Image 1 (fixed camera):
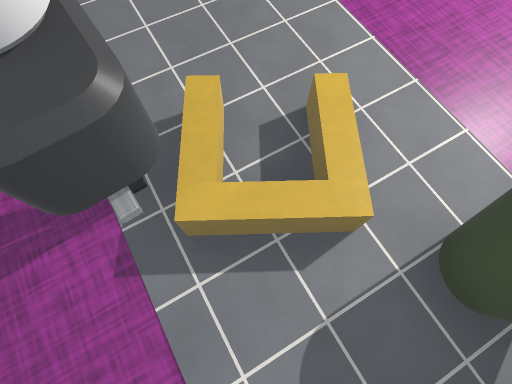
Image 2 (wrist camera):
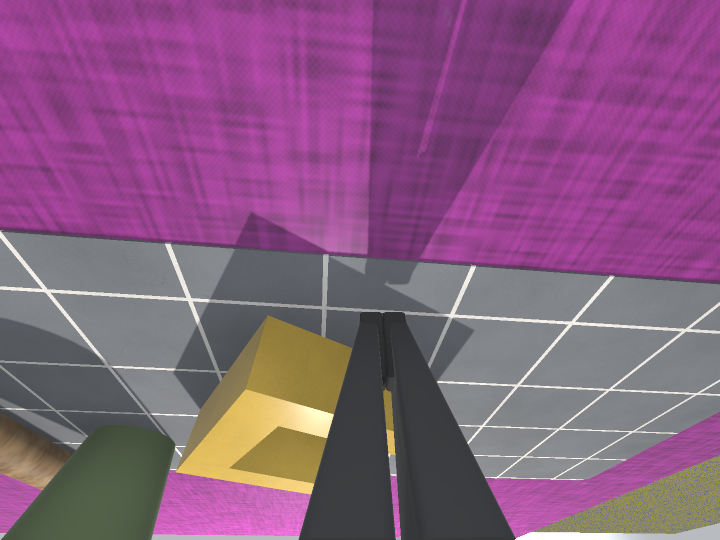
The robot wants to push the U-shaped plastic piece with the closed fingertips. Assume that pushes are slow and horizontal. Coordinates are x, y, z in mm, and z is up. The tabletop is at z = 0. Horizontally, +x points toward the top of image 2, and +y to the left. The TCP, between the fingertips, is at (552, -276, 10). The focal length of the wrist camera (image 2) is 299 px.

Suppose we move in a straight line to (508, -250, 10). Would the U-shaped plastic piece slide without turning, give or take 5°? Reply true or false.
true

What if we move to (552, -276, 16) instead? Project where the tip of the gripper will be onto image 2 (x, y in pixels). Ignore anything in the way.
(382, 332)

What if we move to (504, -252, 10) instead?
(330, 382)
